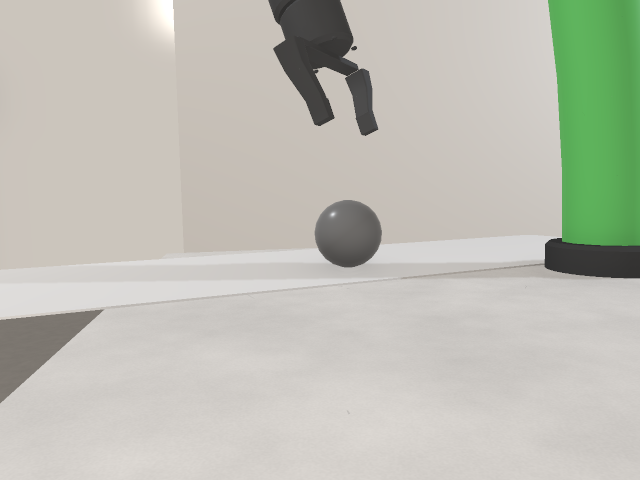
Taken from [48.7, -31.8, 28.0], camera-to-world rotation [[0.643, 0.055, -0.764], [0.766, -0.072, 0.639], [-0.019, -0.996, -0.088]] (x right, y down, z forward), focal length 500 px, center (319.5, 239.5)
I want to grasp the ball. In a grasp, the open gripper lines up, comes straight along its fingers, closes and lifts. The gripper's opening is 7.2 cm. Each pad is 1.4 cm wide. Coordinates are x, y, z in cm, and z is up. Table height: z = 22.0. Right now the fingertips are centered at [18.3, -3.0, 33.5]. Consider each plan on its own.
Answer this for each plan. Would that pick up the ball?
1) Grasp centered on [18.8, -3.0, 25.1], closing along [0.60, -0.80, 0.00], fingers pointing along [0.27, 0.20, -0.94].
Yes.
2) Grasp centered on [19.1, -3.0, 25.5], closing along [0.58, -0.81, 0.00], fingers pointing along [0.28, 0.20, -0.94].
Yes.
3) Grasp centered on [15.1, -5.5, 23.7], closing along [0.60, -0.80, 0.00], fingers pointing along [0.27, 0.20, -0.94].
No.
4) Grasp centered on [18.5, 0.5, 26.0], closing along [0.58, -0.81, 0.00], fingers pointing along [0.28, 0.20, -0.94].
No.
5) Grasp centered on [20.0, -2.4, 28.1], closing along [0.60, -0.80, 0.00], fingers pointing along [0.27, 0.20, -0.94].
No.
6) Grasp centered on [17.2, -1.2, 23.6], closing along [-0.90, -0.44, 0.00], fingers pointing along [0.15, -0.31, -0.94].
No.
